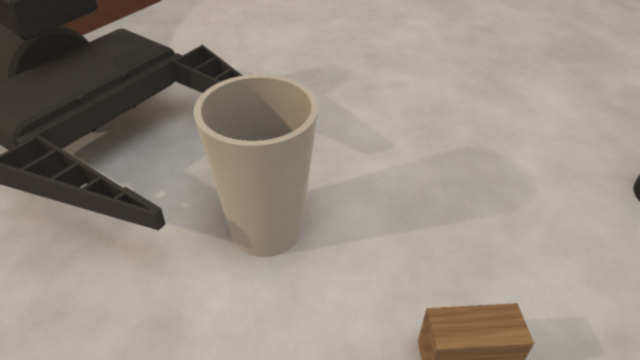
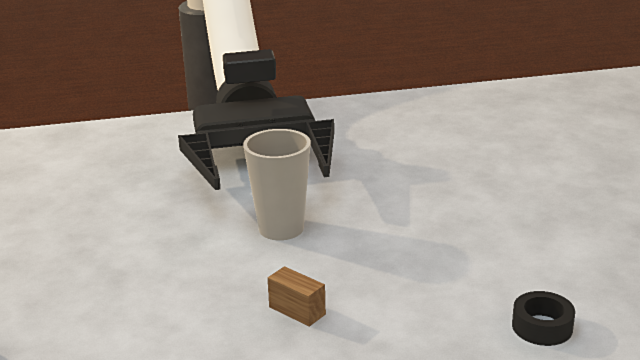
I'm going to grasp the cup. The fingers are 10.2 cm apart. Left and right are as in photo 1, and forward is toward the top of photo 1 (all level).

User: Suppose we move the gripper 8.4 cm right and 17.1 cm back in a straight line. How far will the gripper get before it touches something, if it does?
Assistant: About 4.3 cm
